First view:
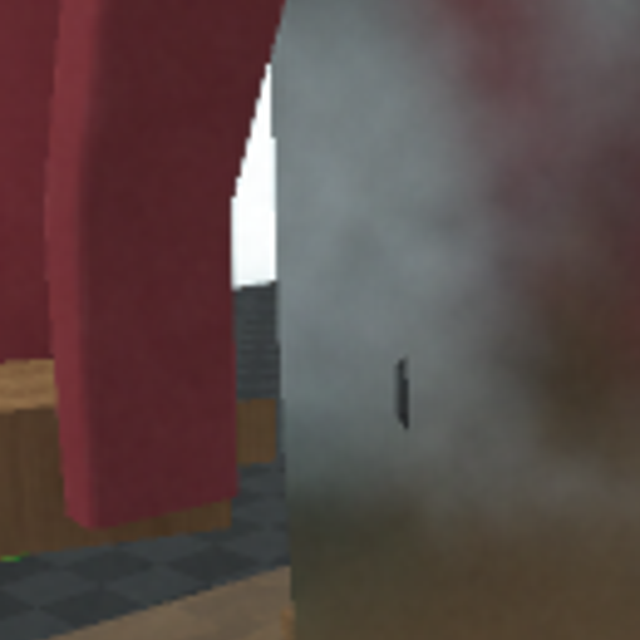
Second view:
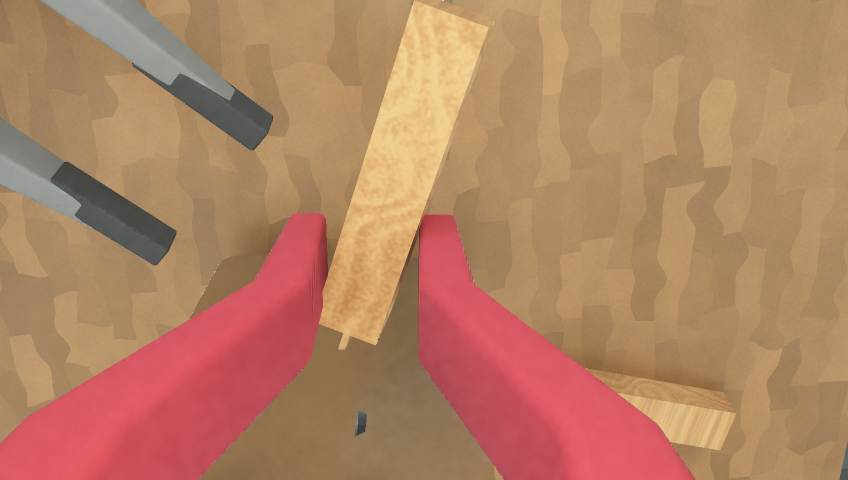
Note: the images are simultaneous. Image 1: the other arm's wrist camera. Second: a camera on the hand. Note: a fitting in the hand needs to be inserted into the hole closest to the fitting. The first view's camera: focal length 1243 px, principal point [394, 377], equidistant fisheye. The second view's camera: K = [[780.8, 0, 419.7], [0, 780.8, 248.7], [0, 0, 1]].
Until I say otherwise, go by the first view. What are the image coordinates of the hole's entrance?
[402, 393]
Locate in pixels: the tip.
[275, 427]
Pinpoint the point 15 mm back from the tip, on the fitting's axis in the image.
[129, 444]
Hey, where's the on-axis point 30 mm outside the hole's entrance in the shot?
[163, 441]
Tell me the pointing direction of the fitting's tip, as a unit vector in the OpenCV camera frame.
[0.94, -0.10, 0.34]
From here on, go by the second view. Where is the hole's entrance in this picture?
[361, 422]
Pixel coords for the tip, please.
[345, 342]
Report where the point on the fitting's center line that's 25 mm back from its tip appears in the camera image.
[384, 226]
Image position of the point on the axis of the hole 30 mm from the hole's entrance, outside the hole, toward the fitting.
[358, 289]
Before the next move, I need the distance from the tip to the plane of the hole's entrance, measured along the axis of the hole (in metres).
0.0186
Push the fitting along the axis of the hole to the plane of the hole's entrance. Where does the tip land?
[347, 422]
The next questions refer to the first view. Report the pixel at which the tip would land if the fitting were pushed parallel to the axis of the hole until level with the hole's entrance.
[417, 397]
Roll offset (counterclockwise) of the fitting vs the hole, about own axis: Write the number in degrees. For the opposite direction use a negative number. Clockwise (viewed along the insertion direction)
-9.8
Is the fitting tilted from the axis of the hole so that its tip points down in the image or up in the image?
Down
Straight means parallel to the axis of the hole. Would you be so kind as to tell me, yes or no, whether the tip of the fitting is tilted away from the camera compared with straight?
No
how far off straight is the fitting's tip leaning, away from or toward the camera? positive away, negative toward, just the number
-16.7°
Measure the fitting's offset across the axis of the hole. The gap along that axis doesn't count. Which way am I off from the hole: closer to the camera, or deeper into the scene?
Closer to the camera.
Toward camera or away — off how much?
2.6 mm toward the camera.
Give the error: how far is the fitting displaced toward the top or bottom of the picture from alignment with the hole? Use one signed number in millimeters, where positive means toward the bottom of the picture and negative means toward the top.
+0.8 mm
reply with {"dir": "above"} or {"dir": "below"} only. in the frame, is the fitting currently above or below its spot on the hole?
{"dir": "below"}
